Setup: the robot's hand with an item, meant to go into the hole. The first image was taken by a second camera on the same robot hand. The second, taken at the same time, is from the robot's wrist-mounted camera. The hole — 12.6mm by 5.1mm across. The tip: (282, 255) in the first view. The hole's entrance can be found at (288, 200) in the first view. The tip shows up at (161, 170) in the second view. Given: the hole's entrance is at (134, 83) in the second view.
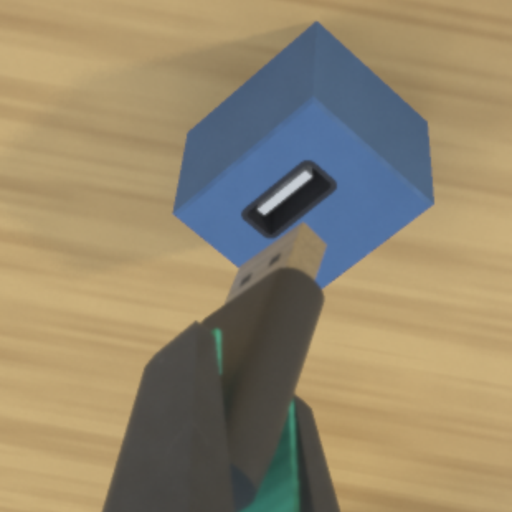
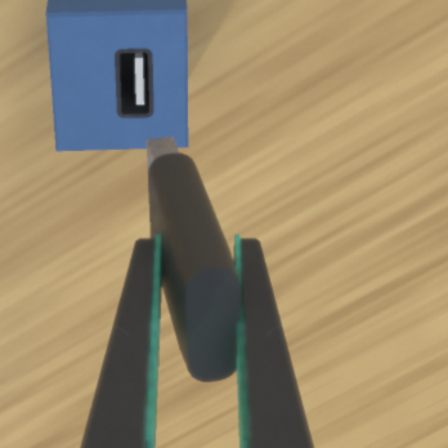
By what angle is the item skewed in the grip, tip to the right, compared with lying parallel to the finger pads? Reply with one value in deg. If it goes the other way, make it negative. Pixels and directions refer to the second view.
-10
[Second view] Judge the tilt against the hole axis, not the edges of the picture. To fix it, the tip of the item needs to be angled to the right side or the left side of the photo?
It needs to be angled to the right side.
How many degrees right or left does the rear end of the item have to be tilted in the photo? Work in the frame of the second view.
7° left.
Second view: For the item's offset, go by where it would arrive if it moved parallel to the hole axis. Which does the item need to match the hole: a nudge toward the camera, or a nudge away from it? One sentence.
It needs a nudge toward the camera.
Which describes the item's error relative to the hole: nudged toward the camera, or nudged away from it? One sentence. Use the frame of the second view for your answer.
It's nudged away from the camera.
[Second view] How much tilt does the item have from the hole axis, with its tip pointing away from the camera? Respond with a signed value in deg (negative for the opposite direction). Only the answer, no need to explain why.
7
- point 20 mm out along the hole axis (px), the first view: (283, 286)
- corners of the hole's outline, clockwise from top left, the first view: (244, 214), (307, 163), (333, 185), (270, 235)
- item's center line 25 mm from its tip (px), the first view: (234, 382)
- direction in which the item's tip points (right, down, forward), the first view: [0.25, -0.51, 0.83]
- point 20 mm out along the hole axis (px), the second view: (134, 144)
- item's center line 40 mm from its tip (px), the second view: (206, 305)
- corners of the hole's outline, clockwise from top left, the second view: (118, 53), (148, 52), (149, 113), (121, 114)
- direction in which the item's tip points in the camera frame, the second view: [-0.18, -0.36, 0.91]
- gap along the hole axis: 21 mm
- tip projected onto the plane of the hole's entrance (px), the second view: (158, 103)
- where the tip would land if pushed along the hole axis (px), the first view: (289, 164)
